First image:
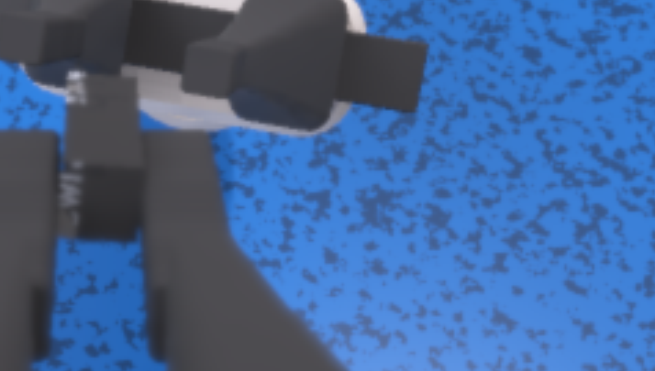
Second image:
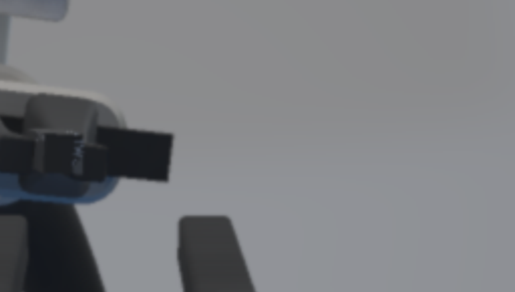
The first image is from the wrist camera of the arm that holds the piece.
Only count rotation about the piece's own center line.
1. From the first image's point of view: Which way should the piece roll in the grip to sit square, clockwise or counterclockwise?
Counterclockwise

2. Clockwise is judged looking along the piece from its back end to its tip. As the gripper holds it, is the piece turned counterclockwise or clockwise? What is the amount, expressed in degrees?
Clockwise, 5°

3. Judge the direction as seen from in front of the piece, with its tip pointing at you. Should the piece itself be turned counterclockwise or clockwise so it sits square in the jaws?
Clockwise

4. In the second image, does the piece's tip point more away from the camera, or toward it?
Toward
